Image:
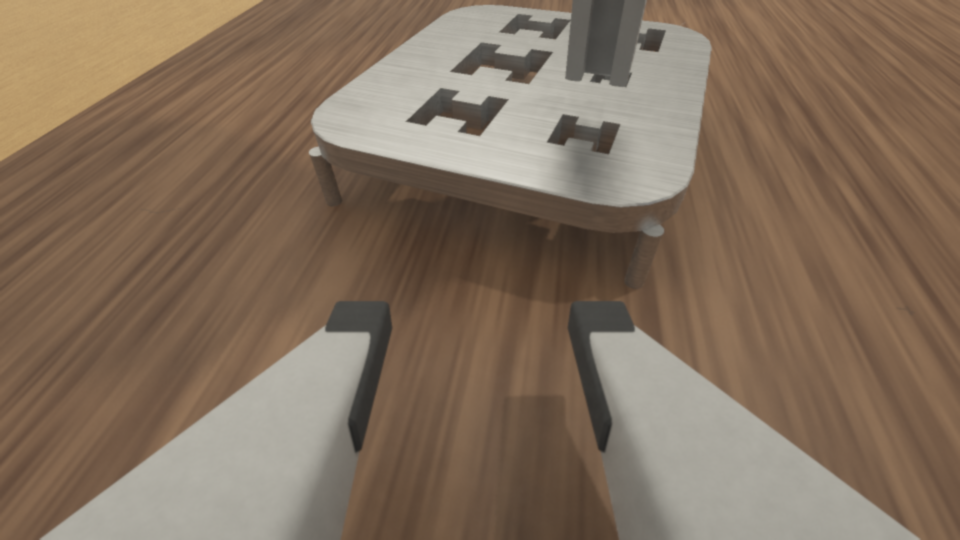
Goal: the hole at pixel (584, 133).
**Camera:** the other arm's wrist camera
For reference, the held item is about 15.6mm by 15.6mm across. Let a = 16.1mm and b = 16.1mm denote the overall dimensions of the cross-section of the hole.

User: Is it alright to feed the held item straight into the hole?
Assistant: Not yet. Tilt the held item's rear end 9° away from the viewer, pivoting on its tip. Turn it 3° clockwise, as seen from its rear end. Shift the held item 1.2 mm to the left and 14.9 mm toward the viewer. Then guide it straight in.
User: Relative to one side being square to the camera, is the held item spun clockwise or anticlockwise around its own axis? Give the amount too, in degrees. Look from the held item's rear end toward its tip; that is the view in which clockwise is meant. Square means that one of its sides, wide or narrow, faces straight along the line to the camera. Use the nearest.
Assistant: 5° clockwise
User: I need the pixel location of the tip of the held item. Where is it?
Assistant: [600, 69]
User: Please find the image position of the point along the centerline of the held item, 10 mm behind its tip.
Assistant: [606, 31]
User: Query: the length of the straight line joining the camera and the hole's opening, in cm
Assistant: 12.4 cm
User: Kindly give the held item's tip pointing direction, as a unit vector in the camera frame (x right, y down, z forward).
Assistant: [0.07, 0.57, 0.82]
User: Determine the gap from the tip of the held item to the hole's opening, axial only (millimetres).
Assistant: 10.6
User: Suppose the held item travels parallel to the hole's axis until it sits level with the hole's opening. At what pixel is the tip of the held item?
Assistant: [593, 107]
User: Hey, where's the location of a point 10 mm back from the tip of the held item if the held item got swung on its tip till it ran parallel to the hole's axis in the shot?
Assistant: [607, 28]
